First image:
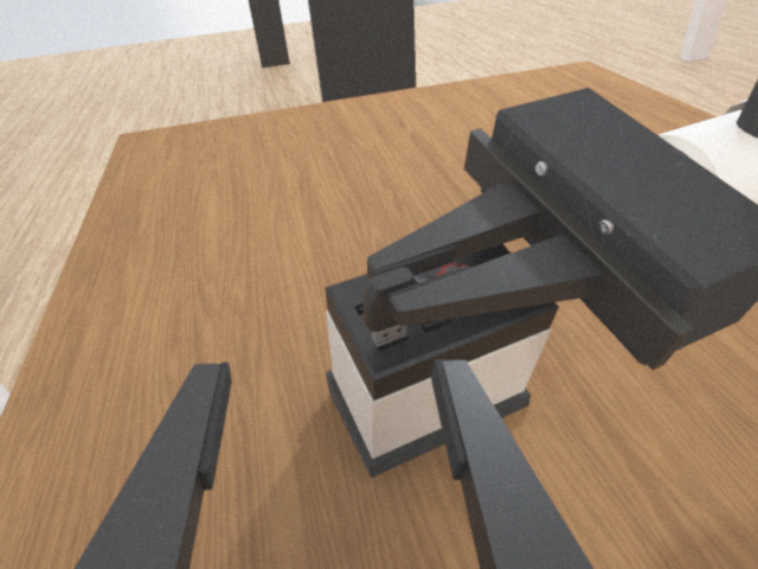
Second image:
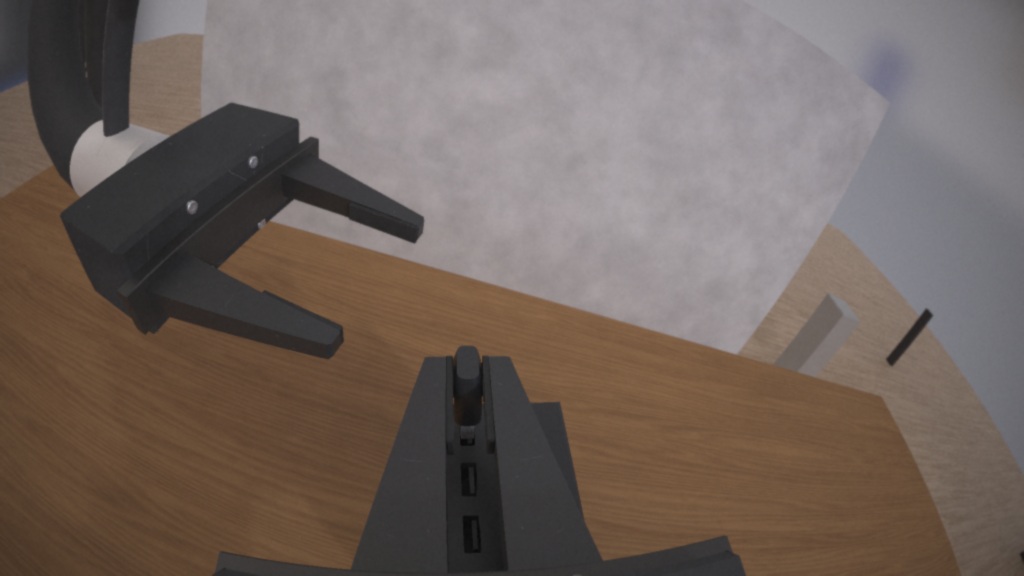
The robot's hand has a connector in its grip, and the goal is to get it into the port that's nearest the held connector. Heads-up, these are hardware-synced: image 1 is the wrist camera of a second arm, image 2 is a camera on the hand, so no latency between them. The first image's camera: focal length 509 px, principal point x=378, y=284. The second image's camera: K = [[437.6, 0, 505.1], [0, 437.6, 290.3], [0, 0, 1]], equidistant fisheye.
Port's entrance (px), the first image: x=391, y=340
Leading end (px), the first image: x=389, y=337
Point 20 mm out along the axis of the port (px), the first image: x=393, y=306
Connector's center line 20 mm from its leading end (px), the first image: x=390, y=302
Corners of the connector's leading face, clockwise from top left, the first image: x=371, y=338, x=401, y=327, x=406, y=336, x=376, y=347
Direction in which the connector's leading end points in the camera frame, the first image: [-0.01, 0.66, 0.75]
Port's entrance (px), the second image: x=467, y=430
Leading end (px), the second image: x=466, y=424
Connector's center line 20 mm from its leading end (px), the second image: x=467, y=388
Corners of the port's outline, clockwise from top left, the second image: x=459, y=416, x=473, y=415, x=475, y=445, x=460, y=445
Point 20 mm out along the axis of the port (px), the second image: x=467, y=395
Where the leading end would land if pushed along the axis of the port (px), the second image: x=466, y=428
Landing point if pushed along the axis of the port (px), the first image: x=388, y=341
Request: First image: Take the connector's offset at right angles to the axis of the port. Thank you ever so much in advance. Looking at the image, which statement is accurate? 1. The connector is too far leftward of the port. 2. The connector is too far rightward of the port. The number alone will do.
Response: 1
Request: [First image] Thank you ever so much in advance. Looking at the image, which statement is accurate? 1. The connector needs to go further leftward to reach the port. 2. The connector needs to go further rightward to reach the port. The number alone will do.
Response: 2
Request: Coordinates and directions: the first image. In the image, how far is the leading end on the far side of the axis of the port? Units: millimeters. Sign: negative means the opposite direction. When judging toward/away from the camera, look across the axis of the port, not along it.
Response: -0.5
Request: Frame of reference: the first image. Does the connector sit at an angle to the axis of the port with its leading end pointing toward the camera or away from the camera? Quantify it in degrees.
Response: 0 degrees
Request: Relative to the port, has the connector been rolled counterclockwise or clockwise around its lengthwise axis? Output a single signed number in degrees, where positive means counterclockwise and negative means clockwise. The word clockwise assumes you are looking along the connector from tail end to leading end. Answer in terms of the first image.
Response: 0
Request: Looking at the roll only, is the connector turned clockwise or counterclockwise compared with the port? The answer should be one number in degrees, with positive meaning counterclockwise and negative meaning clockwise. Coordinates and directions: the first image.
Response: 0
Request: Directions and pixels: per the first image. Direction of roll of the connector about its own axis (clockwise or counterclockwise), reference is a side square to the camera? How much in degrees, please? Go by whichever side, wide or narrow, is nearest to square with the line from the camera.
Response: 28 degrees counterclockwise
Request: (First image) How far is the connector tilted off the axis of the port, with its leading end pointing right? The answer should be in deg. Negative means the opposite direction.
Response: 0
